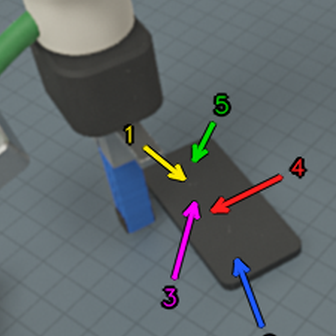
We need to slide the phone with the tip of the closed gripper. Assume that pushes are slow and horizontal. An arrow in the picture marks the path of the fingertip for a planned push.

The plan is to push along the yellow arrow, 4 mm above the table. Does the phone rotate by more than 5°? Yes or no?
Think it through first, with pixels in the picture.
The push goes from (145, 147) to (183, 178).
In the picture, it goes mostly right.
The center of mass is at (217, 208).
The push's line passes through the center of mass.
Pushing right, through the center of mass, slides it with almost no turn.
Answer: No
